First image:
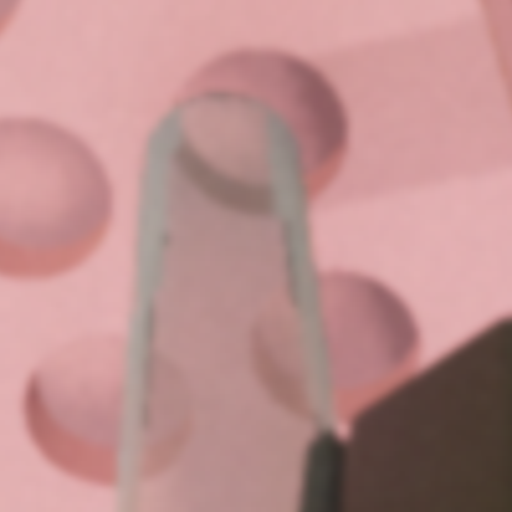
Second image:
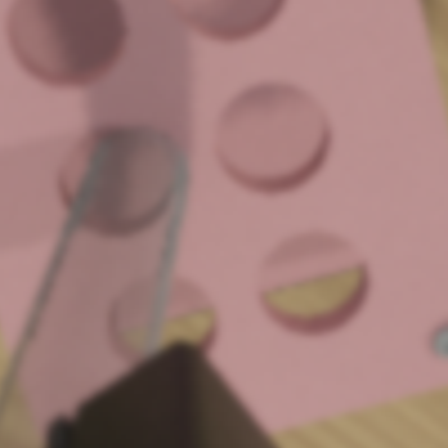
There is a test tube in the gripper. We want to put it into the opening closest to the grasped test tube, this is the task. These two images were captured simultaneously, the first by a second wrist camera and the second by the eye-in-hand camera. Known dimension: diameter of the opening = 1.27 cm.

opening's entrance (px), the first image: x=259, y=132
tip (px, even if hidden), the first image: x=221, y=165
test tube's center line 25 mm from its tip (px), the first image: x=225, y=295
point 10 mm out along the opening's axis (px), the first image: x=248, y=183
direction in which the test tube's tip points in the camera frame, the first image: [-0.12, -0.33, 0.94]
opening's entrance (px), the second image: x=116, y=183
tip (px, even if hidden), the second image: x=139, y=174
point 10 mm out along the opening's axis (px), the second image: x=114, y=213
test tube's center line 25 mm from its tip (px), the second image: x=112, y=266
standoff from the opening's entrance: 2.1 mm
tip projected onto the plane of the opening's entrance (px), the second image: x=139, y=168
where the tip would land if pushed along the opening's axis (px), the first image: x=224, y=155

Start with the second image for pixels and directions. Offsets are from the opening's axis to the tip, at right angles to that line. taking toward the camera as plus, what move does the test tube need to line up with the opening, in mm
-1.8 mm

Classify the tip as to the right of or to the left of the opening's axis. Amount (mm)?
right, 2.5 mm

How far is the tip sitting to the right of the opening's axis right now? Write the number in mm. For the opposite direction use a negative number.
2.5
